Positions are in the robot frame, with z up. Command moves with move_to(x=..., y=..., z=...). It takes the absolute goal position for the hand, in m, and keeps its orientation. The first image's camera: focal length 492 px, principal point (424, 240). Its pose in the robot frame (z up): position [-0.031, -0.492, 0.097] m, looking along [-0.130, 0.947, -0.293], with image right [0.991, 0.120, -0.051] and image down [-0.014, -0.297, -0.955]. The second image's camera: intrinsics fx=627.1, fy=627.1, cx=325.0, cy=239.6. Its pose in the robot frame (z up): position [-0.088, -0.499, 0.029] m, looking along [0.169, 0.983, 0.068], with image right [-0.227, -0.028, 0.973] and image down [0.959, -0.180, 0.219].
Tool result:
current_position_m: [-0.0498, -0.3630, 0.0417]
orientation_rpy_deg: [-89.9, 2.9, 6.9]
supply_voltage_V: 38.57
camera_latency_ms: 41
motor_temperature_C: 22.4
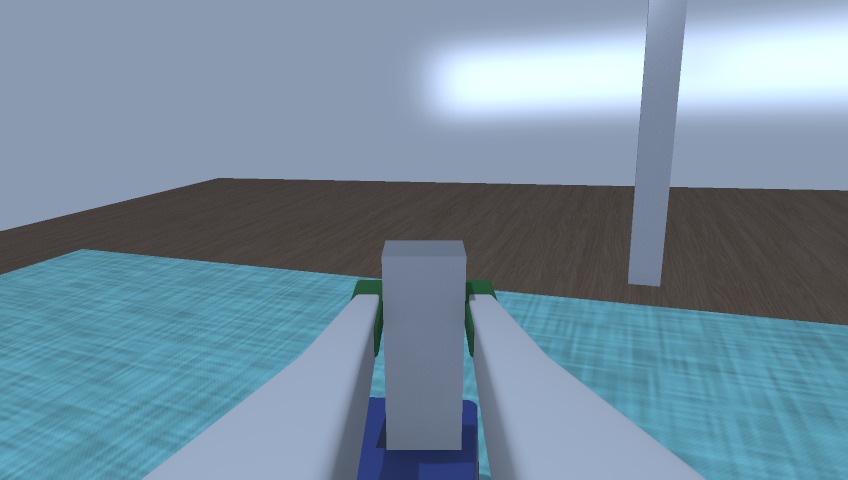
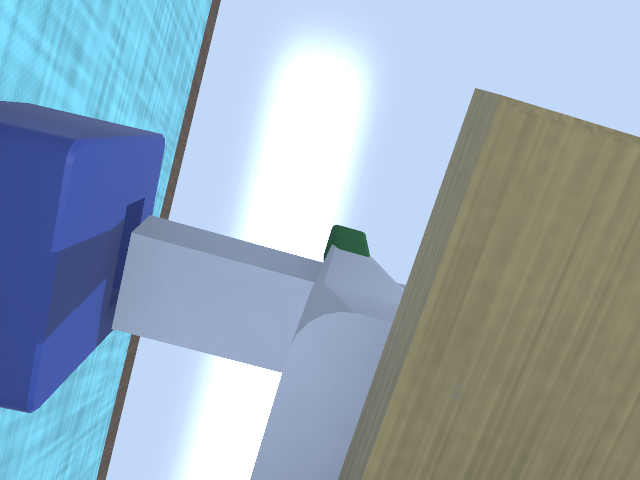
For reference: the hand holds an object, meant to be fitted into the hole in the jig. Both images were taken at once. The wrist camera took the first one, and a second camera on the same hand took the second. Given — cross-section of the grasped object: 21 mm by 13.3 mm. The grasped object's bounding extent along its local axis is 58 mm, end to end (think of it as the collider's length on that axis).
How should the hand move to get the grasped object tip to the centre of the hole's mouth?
move_to(x=-0.0528, y=-0.3600, z=0.0395)
